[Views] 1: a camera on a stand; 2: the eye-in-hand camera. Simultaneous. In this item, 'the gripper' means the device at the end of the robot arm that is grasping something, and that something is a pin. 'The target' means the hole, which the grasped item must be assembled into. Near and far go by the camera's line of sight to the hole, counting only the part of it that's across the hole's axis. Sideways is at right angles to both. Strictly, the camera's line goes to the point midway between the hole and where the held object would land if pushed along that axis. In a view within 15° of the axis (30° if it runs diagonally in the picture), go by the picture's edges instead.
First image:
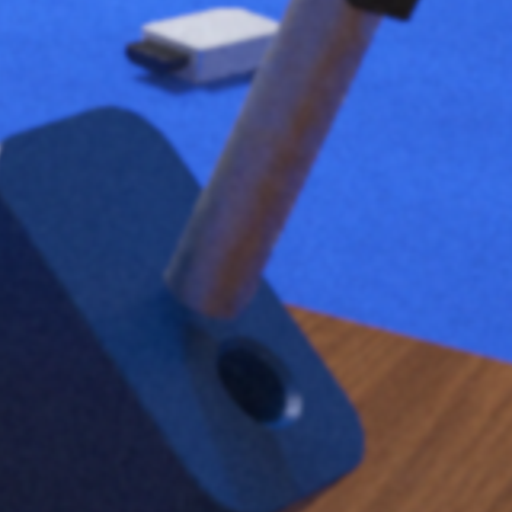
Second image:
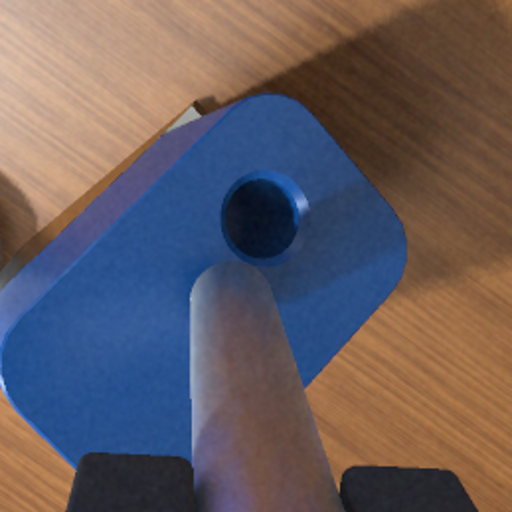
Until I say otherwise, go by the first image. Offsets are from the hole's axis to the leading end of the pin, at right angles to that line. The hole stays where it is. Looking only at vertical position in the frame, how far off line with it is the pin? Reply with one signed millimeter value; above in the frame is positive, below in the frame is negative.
+15.1 mm
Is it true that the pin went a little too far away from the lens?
No
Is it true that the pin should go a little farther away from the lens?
Yes
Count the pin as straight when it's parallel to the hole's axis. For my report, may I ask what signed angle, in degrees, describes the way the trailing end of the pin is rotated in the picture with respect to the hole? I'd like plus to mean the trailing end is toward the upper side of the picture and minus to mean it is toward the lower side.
+21°
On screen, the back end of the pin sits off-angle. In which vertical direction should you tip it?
Down
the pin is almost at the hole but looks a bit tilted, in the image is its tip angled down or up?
its tip is angled down.
